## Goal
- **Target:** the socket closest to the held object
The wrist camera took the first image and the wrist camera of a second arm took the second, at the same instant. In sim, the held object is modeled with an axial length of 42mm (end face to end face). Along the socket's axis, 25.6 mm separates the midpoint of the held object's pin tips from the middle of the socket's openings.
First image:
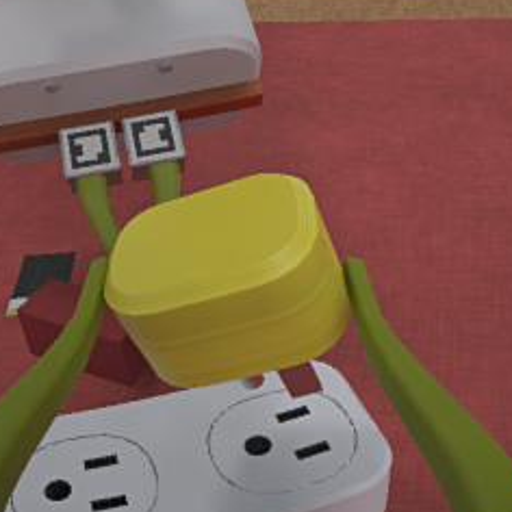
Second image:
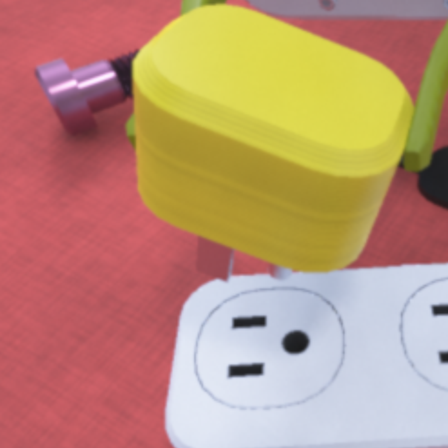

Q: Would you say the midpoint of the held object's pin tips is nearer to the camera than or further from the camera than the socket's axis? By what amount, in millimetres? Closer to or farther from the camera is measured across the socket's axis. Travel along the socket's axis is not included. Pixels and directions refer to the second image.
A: further, 3.4 mm

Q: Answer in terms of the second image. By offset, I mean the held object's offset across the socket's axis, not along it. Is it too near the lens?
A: No

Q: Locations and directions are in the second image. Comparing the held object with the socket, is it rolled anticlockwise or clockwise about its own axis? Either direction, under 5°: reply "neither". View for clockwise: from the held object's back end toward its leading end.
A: clockwise

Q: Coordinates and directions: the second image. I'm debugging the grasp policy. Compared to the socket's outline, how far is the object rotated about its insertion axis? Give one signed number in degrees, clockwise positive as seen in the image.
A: 18°

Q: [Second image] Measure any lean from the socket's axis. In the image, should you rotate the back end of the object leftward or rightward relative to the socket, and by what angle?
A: Leftward, 16°

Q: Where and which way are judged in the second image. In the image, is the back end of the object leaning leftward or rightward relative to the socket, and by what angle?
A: Rightward, 16°
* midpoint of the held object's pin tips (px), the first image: (281, 375)
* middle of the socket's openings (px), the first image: (281, 438)
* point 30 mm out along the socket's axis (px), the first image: (275, 350)
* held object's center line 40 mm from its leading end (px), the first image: (206, 240)
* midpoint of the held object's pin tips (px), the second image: (251, 261)
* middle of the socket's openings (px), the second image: (270, 343)
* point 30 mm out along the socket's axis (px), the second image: (245, 261)
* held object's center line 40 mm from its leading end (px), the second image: (284, 85)
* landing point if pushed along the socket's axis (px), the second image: (271, 330)
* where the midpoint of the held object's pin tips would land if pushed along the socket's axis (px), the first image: (286, 448)

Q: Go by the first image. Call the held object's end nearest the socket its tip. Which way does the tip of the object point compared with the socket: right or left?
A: Right

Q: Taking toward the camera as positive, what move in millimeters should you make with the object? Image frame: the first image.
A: -3.4 mm

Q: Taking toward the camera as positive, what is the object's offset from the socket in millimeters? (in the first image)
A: 3.4 mm
